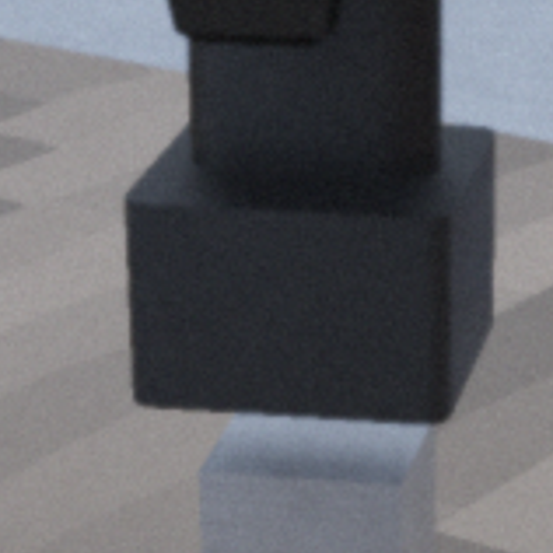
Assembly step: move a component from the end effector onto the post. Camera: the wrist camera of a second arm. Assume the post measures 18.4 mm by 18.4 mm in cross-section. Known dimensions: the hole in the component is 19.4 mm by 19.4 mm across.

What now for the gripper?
It's lined up and straight, so push it straight on.
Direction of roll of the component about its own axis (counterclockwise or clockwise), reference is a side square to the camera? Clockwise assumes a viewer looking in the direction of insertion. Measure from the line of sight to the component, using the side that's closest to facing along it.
clockwise
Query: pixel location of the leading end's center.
(318, 362)
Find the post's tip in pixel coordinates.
(320, 440)
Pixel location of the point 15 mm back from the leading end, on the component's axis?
(316, 201)
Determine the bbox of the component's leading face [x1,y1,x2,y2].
[127, 302, 497, 428]
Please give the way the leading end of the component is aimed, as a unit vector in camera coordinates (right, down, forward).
[0.00, 0.90, 0.44]
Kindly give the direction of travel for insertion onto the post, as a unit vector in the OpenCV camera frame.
[0.00, 0.90, 0.44]
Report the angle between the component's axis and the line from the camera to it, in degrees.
70
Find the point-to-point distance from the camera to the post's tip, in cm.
27.8 cm
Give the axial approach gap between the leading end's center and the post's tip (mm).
7.6
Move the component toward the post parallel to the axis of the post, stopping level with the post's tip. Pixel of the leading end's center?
(320, 440)
